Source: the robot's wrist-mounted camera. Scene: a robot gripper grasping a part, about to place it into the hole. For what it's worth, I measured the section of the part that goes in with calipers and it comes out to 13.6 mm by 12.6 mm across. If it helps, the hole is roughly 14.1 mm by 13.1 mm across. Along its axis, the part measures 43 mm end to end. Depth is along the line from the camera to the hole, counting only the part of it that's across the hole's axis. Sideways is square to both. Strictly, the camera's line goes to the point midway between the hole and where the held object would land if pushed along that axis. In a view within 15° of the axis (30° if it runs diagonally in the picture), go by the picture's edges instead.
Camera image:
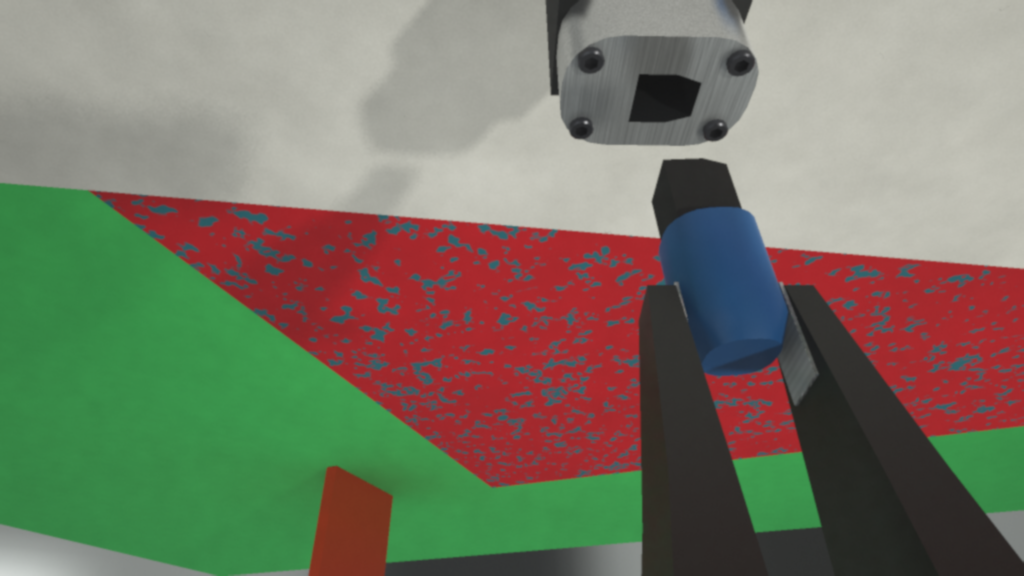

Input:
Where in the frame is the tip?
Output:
[688, 179]
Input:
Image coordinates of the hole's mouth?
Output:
[664, 99]
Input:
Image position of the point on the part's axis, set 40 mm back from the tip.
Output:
[736, 344]
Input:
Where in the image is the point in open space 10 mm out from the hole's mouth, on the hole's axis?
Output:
[671, 129]
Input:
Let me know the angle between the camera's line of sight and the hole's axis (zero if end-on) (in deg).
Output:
40.3°
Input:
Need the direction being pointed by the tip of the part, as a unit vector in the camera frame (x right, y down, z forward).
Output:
[-0.05, -0.83, 0.56]
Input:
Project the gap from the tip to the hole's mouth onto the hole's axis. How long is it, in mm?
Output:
20 mm
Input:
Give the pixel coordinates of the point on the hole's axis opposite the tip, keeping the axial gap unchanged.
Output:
[678, 162]
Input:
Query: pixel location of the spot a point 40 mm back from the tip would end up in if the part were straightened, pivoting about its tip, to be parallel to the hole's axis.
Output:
[725, 344]
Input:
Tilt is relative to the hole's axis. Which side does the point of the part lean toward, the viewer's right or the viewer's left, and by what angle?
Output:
The viewer's left, 2.6°
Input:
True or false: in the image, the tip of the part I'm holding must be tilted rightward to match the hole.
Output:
True
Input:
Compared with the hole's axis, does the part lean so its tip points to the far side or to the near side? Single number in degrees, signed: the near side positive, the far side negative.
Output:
1.3
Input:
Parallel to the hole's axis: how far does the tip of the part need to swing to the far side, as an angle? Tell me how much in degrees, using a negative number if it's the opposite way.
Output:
1.3
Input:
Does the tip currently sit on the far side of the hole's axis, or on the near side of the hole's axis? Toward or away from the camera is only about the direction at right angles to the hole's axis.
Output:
Far side
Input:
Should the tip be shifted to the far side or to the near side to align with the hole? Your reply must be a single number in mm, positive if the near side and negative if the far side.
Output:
6
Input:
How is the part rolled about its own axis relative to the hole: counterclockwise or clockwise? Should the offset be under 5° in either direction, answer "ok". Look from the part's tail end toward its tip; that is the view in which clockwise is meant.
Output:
ok
